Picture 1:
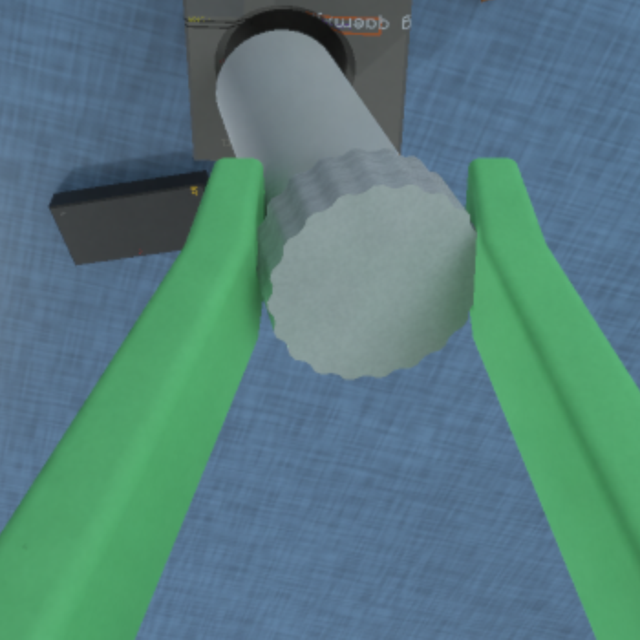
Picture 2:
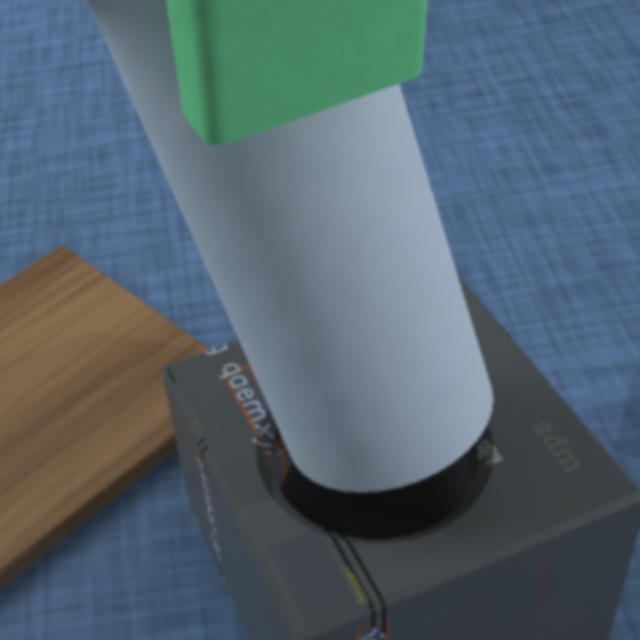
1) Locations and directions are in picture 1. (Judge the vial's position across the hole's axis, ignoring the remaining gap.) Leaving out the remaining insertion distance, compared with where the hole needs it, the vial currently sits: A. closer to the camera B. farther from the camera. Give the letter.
B

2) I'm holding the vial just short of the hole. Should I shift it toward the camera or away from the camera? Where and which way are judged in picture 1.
I should shift it toward the camera.

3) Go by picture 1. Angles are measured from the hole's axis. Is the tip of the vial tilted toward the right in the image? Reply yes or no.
no

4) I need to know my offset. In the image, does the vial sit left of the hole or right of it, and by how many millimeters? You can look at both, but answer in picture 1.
Left of it, 1.3 mm

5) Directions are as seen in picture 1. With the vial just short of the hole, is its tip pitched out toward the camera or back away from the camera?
Back away from the camera

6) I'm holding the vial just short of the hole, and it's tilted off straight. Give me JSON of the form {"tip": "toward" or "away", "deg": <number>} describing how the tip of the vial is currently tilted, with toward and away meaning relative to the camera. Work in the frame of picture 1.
{"tip": "away", "deg": 12}
